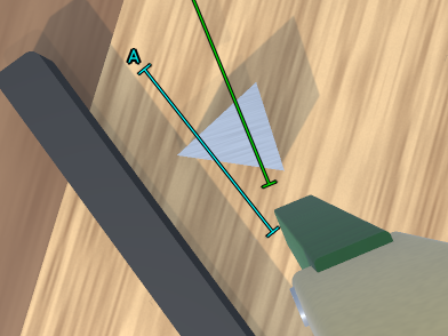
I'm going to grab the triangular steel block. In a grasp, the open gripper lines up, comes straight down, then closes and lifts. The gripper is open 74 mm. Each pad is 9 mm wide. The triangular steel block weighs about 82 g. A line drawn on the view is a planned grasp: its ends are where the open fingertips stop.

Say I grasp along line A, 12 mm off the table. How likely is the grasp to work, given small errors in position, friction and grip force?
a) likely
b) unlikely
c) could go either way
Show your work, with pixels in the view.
Open fingertips: [144, 69] and [272, 231]
Way in: clear.
The fingers overlap it by 8 mm from their tips.
Width at the pads: 14 mm
Once gripped, the pads press on it about 25° from head-on.
Weight: about 82 g
Center of mass: [238, 136], 12 mm horizontally from the middle of where it's gripped
The pads can hold that.
Answer: a
